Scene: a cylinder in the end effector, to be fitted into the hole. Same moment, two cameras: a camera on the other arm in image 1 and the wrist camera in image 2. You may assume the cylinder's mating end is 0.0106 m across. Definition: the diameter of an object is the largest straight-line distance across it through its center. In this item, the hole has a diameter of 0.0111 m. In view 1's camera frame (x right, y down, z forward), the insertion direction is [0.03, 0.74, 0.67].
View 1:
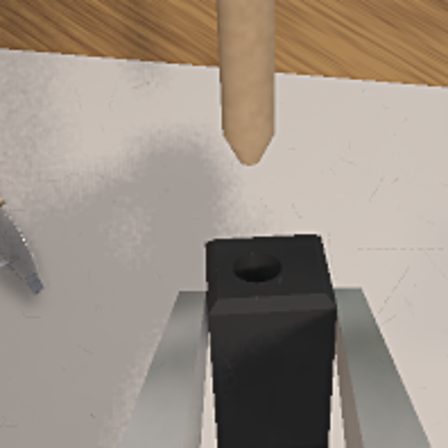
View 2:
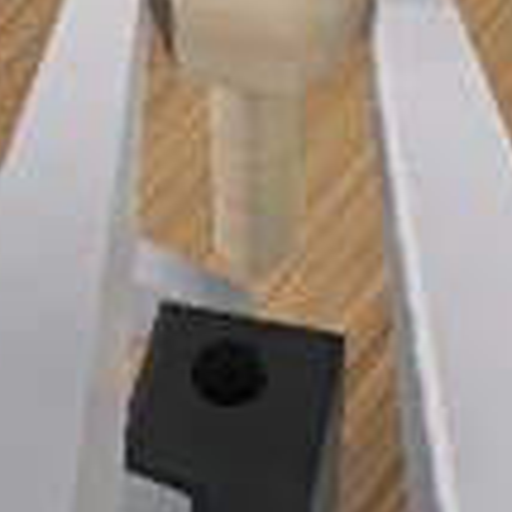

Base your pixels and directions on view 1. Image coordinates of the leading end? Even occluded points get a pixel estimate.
(249, 160)
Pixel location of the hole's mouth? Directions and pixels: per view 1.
(257, 267)
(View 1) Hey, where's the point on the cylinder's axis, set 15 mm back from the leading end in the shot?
(247, 90)
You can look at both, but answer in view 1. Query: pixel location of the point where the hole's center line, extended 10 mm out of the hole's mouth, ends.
(256, 229)
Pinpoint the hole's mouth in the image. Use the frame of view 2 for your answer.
(229, 372)
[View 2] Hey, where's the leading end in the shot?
(258, 266)
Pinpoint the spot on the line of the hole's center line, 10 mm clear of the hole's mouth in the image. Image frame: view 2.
(228, 330)
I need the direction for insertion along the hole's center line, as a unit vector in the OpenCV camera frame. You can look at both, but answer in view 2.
[0.04, 0.69, 0.72]
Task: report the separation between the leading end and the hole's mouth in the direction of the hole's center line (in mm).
24.1
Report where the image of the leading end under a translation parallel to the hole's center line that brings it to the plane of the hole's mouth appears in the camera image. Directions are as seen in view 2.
(259, 372)
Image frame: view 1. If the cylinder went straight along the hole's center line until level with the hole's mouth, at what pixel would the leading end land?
(252, 257)
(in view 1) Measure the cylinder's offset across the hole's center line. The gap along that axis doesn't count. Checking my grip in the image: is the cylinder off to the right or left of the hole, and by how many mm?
Left, 1.1 mm
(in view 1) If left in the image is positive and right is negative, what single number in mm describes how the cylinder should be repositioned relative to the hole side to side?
-1.1 mm
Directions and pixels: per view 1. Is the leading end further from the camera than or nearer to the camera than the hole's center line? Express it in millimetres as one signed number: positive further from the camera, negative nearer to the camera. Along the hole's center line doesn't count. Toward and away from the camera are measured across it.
3.9
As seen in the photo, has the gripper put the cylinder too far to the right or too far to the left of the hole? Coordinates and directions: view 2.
It has put it too far to the right.
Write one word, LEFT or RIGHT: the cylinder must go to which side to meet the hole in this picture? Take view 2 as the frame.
LEFT
